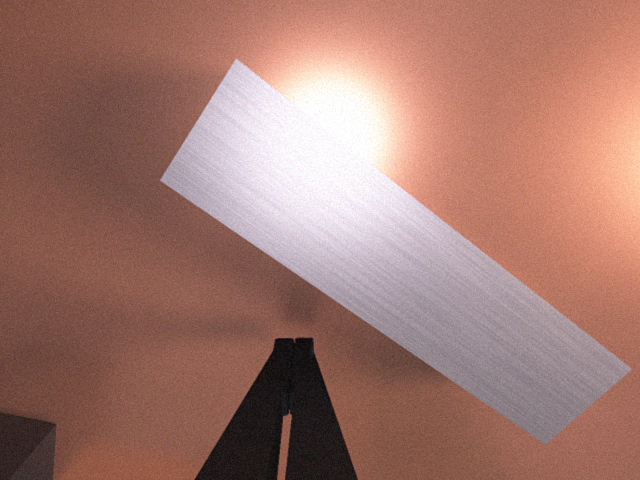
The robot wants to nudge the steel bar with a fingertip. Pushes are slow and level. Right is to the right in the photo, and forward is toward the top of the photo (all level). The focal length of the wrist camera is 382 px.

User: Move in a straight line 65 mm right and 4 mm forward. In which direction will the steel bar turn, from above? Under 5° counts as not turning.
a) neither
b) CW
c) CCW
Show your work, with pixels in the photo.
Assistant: The push goes from (294, 347) to (480, 336).
In the photo, it goes mostly right.
The center of mass is at (403, 262). Projected to the push's height, it's at (400, 257).
The push's line passes below the center of mass.
Pushing right, below the center of mass, turns it counterclockwise.
Answer: c

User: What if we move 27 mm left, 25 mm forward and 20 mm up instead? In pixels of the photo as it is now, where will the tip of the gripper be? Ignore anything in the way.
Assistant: (193, 310)

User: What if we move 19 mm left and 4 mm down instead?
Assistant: (242, 341)
